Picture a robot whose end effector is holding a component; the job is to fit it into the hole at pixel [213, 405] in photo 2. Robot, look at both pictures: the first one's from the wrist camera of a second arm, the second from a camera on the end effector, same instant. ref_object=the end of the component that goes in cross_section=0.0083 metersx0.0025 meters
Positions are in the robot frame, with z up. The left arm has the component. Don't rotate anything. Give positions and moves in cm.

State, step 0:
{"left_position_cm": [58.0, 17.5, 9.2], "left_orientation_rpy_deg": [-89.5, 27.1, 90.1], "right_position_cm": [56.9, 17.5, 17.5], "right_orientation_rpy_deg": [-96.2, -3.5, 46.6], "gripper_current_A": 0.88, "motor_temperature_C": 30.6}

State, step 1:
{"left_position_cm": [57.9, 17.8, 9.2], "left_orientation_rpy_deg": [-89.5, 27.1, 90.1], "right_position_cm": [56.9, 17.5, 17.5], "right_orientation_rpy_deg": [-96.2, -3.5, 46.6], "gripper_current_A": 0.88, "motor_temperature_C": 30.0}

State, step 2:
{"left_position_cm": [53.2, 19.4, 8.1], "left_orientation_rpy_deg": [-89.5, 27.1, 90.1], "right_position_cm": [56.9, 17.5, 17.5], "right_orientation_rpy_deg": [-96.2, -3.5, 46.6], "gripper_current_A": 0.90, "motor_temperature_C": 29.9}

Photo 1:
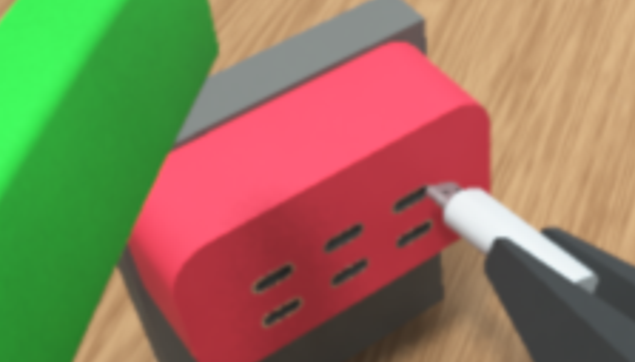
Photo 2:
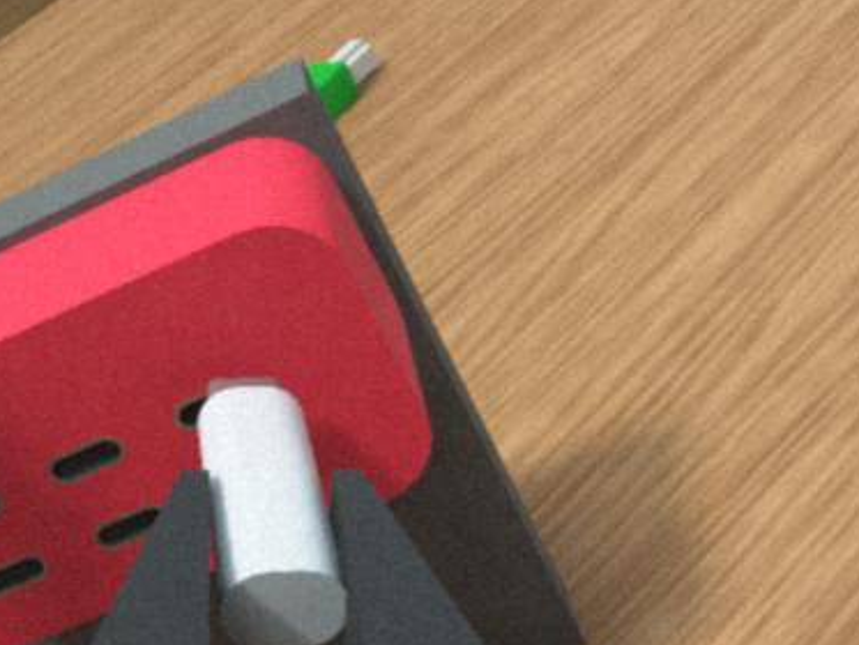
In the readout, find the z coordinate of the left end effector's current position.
8.1

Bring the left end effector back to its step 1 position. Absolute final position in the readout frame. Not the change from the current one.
[57.9, 17.8, 9.2]

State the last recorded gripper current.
0.90 A
